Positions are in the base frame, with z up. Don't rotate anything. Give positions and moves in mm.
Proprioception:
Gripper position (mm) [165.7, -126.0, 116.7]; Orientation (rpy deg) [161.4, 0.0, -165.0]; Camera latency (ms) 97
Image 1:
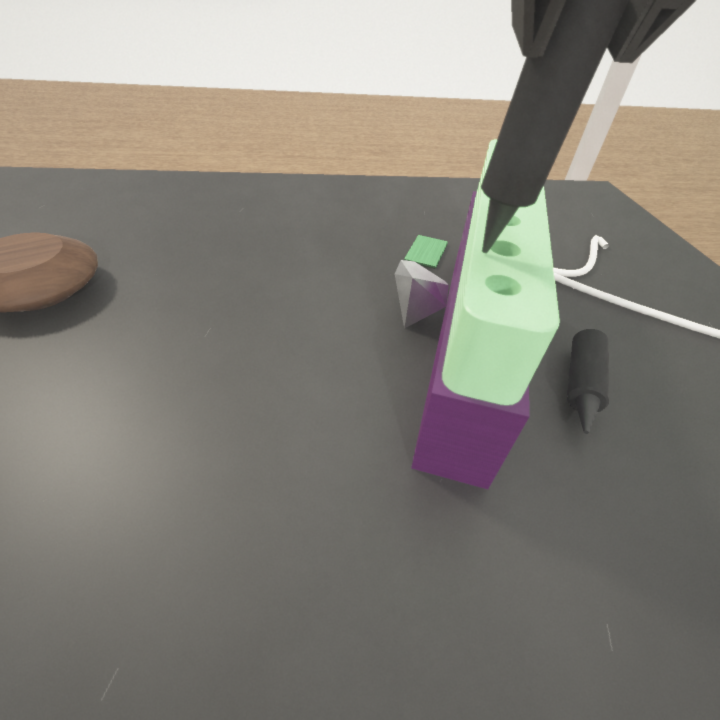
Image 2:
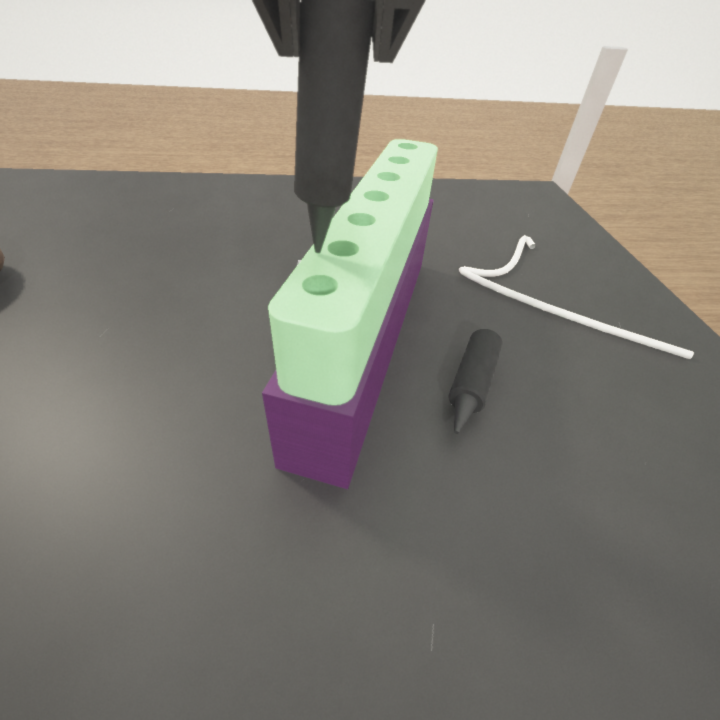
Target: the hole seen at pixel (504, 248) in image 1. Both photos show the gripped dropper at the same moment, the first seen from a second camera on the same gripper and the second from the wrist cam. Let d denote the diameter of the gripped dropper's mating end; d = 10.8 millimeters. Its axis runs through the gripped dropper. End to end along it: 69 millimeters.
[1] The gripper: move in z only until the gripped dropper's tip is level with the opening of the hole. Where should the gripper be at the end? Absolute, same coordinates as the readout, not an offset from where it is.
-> [165.7, -126.0, 115.7]
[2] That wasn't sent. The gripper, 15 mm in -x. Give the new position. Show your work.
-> Now at [165.7, -126.0, 116.7]
Move by [-15.0, 0.0, 0.0]
x: 165.7 - 15.0 = 150.7
y: -126.0 + 0.0 = -126.0
z: 116.7 + 0.0 = 116.7
So: [150.7, -126.0, 116.7]
